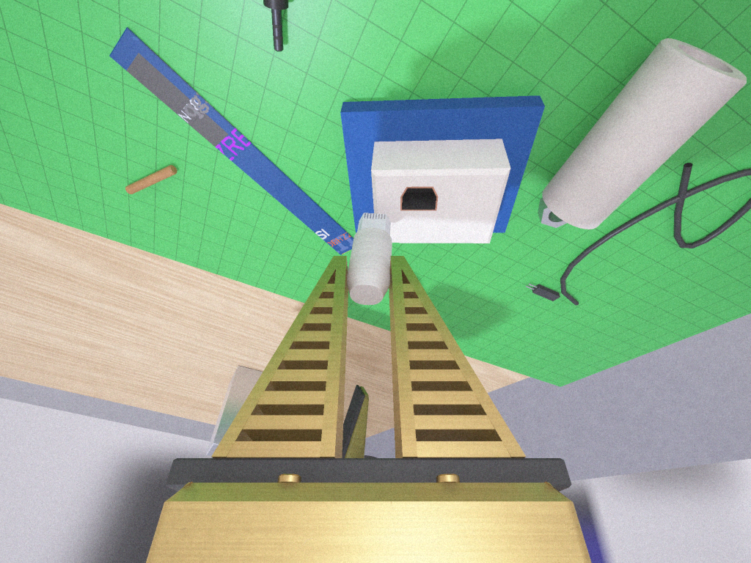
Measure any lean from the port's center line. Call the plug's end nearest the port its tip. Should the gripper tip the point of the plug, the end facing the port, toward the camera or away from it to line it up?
Toward the camera

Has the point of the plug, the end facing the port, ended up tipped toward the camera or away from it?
Away from it

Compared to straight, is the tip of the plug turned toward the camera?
No

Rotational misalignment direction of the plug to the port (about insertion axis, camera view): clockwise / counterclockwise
clockwise

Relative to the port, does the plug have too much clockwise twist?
Yes.

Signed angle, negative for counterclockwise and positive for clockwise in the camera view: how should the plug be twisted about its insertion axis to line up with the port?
-3.7°

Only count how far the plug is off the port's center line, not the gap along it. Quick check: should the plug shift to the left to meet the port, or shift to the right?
It should shift to the right.

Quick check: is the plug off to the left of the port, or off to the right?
It's off to the left.

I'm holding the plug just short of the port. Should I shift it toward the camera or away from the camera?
I should shift it toward the camera.

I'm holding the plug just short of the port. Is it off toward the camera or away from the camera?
It's off away from the camera.
